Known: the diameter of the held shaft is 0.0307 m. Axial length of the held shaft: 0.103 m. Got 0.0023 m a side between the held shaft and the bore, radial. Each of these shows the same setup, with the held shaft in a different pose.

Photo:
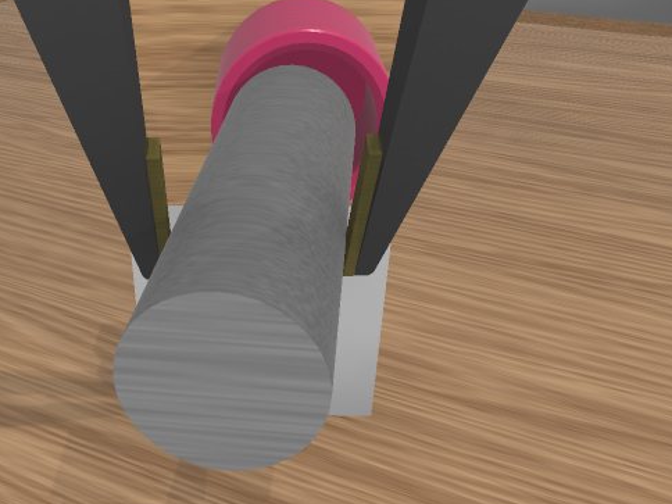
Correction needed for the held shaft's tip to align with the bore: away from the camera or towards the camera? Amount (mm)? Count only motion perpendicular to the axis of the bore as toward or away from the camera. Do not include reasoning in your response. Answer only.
0 mm

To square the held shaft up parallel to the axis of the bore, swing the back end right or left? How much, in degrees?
right, 6.7°

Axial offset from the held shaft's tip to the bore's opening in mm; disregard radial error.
2 mm

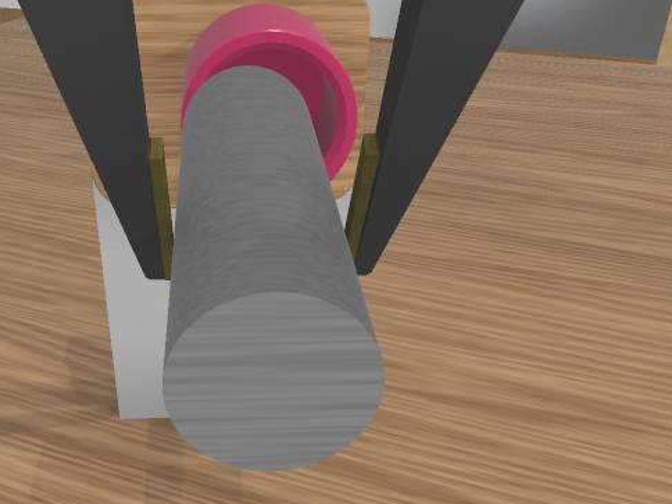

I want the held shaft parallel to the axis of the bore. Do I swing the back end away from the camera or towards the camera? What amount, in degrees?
towards, 2.0°

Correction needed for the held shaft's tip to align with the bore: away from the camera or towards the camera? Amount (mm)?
away, 3 mm

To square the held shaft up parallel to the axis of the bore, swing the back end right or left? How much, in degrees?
right, 1.2°

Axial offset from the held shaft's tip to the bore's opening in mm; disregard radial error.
12 mm
